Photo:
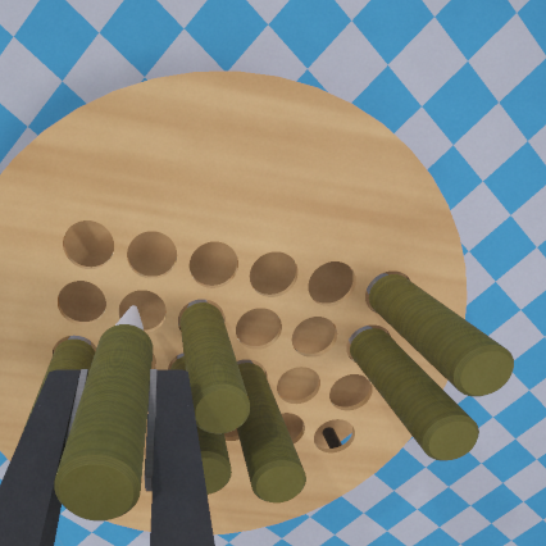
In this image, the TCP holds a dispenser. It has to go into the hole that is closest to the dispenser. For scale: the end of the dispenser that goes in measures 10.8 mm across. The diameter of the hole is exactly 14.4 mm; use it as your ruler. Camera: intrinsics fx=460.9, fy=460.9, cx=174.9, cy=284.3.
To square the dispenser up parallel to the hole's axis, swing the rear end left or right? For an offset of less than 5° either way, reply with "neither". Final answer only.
neither
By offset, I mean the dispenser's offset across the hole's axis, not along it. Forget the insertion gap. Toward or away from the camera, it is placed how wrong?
Too much toward the camera
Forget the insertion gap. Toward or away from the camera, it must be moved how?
Away from the camera
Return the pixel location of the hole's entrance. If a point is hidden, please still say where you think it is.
[142, 312]
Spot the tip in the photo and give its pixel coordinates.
[133, 309]
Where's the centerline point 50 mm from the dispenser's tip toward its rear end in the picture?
[110, 424]
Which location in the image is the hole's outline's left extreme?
[118, 310]
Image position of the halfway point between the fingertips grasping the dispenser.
[120, 376]
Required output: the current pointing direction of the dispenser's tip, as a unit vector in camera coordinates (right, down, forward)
[0.00, -0.37, 0.93]
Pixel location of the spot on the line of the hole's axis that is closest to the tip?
[141, 323]
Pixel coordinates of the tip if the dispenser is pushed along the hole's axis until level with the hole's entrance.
[134, 298]
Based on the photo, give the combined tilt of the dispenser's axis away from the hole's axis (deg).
2°
